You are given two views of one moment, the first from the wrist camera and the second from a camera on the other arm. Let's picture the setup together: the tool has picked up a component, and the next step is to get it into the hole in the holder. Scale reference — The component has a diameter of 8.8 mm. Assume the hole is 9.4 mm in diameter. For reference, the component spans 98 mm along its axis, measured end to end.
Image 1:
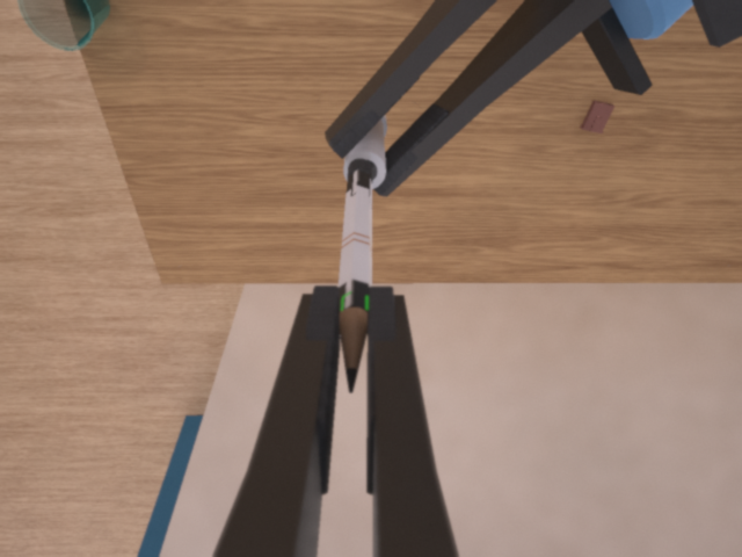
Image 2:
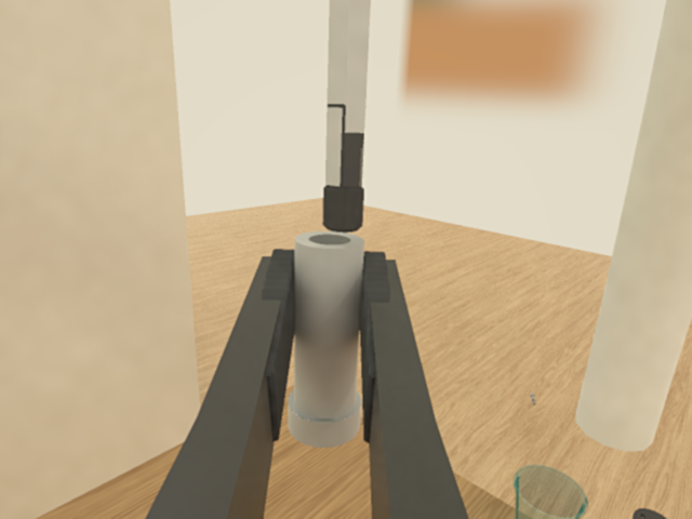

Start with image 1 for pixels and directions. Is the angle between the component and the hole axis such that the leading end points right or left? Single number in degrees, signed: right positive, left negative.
0
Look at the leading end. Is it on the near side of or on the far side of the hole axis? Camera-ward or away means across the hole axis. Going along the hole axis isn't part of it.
Near side
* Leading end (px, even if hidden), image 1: (360,168)
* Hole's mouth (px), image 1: (364,171)
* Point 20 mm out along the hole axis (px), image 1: (364,198)
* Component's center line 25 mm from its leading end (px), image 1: (358,204)
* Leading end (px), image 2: (342,229)
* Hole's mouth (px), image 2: (329,239)
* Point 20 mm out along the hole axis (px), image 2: (332,146)
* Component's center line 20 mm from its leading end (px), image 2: (345,134)
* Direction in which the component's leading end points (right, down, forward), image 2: [-0.04, 0.95, 0.31]
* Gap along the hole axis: 2.6 mm
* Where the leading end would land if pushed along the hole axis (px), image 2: (342,240)
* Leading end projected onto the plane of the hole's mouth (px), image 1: (360,165)
